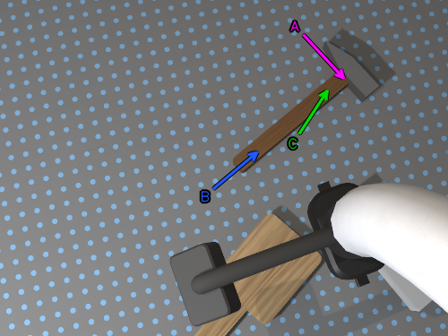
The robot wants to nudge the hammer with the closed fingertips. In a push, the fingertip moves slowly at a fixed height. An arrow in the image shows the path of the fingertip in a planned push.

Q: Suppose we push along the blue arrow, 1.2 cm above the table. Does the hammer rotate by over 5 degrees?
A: No
